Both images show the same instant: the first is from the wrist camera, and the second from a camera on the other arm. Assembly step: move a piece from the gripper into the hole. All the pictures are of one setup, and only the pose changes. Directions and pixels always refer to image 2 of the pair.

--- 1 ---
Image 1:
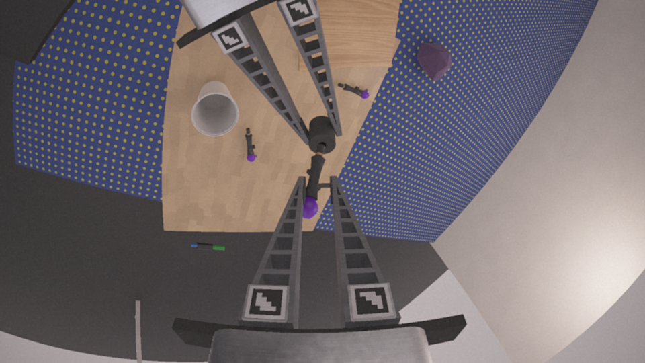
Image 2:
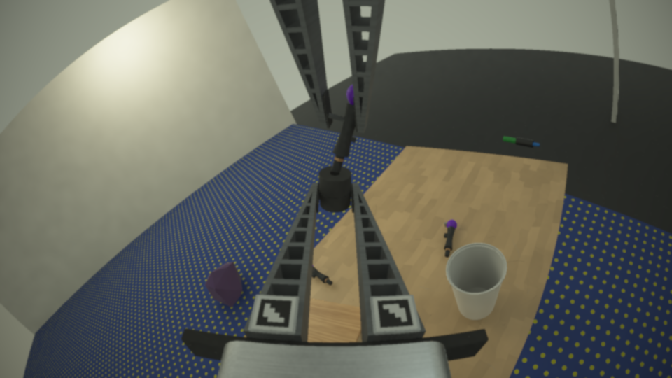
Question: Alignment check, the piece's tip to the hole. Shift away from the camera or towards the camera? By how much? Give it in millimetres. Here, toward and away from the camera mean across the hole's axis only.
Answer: 1.7 mm away

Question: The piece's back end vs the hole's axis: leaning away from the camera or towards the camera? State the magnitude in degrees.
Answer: 12° away
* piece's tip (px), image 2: (335, 170)
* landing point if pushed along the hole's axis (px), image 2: (335, 174)

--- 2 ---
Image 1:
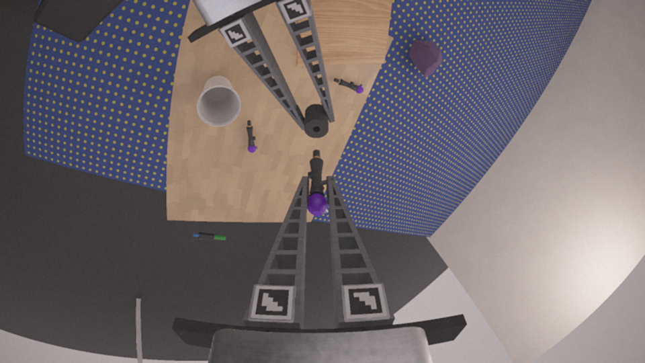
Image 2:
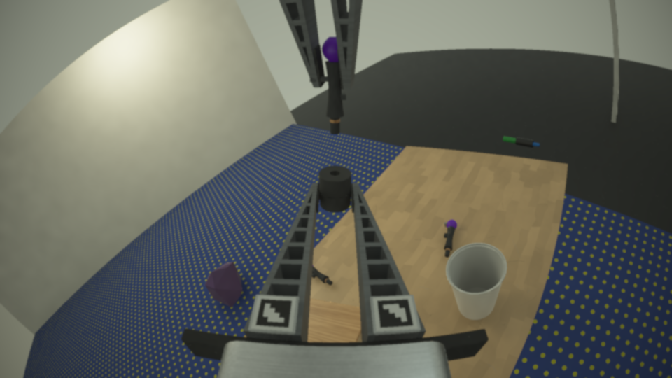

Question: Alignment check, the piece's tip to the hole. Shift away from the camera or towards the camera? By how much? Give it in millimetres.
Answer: 0.0 mm

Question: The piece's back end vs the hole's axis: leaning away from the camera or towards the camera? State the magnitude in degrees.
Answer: 0°
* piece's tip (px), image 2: (335, 132)
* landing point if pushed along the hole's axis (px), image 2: (335, 172)

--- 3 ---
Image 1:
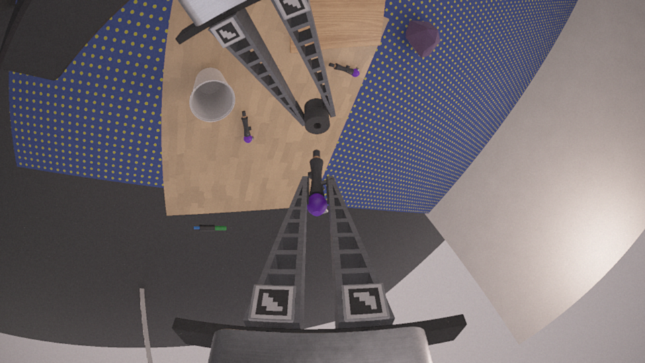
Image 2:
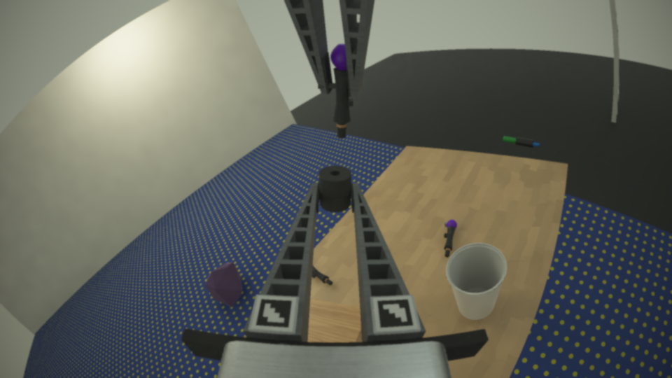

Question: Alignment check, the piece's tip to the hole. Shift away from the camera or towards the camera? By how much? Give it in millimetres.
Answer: 4.4 mm towards

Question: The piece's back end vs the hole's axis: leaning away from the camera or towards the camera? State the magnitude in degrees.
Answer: 6° towards
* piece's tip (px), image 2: (341, 136)
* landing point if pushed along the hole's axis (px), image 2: (341, 169)

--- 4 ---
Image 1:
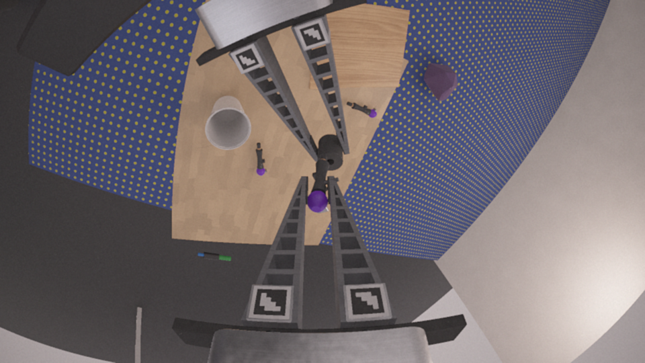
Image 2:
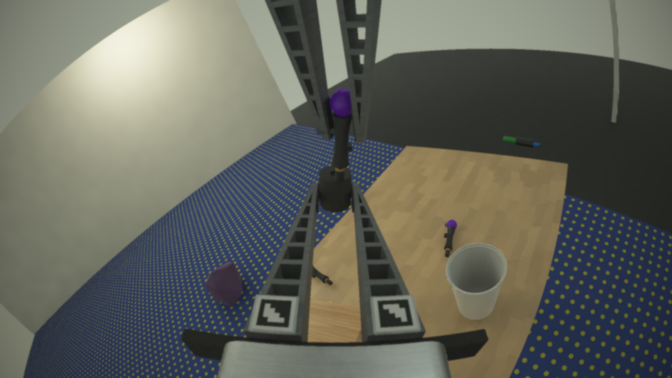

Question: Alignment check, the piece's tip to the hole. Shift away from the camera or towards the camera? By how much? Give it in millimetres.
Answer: 8.1 mm away

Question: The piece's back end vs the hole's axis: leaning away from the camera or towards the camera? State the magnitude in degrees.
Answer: 6° towards
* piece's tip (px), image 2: (339, 178)
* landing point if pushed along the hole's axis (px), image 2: (339, 179)

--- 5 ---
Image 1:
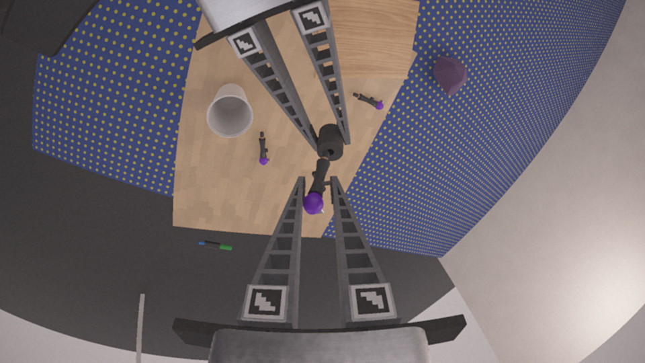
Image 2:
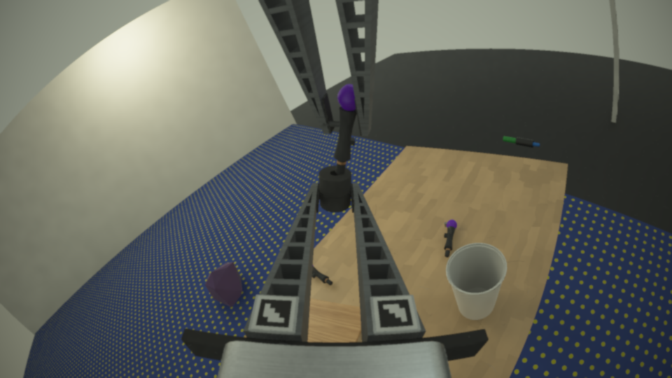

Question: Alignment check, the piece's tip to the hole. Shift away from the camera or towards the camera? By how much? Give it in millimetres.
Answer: 0.3 mm away

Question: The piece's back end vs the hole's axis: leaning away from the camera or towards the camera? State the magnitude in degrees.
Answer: 2° towards
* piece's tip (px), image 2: (340, 172)
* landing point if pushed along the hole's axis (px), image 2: (340, 173)
